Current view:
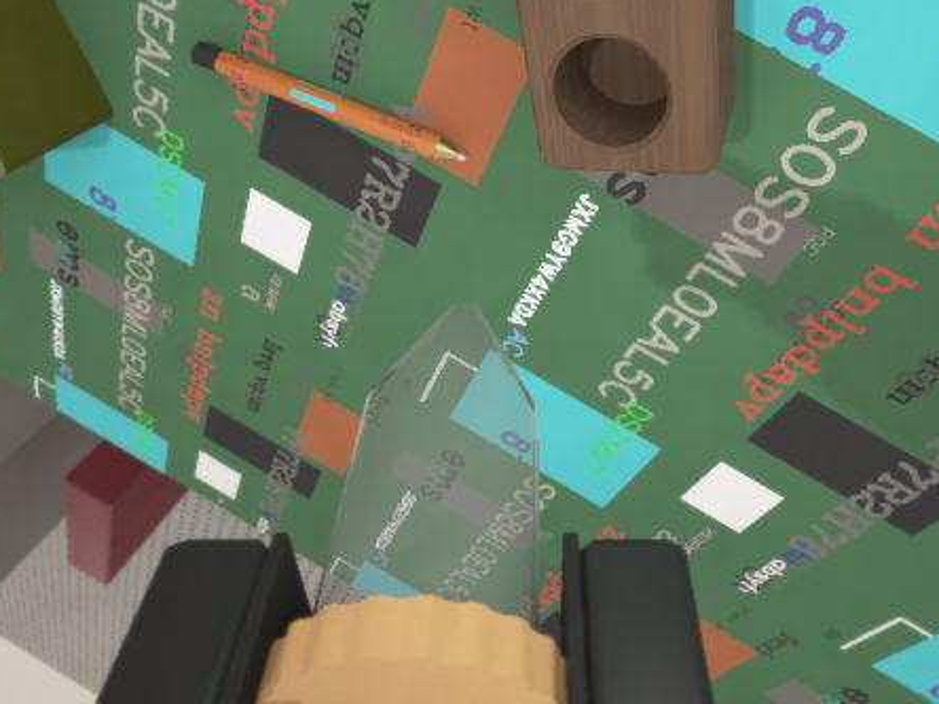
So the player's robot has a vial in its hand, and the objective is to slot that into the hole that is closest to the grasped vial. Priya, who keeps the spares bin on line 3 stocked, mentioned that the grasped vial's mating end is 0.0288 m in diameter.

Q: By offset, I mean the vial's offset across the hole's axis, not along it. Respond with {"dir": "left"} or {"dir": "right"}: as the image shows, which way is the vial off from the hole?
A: {"dir": "left"}

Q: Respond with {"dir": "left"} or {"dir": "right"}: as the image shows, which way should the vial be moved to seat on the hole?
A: {"dir": "right"}

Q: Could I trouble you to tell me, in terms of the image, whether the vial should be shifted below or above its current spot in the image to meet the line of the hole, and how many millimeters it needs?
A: Above, 11 mm

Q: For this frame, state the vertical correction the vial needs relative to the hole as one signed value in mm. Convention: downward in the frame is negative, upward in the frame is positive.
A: +11 mm

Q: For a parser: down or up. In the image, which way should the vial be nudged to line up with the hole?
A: up

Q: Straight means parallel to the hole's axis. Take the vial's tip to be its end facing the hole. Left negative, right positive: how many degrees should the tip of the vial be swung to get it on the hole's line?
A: 19°

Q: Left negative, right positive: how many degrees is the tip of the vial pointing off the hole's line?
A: -19°
